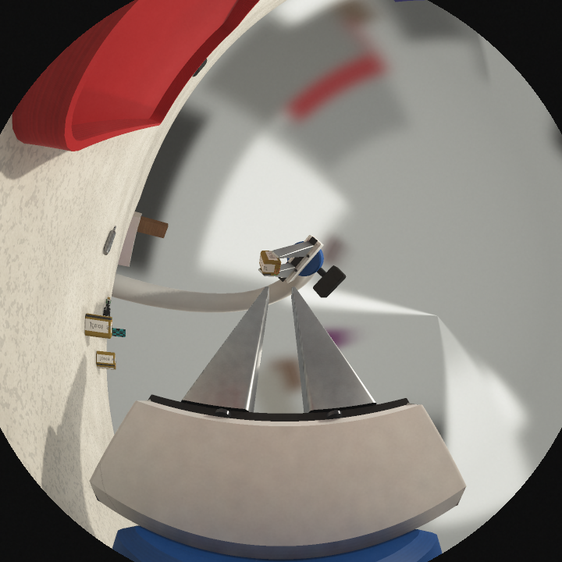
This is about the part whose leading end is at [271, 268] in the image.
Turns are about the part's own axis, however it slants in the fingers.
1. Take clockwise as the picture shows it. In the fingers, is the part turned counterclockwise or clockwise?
counterclockwise
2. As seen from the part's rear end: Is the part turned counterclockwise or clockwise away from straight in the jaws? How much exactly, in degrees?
clockwise, 29 deg
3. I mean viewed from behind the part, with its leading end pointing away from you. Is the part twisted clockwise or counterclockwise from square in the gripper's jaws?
clockwise
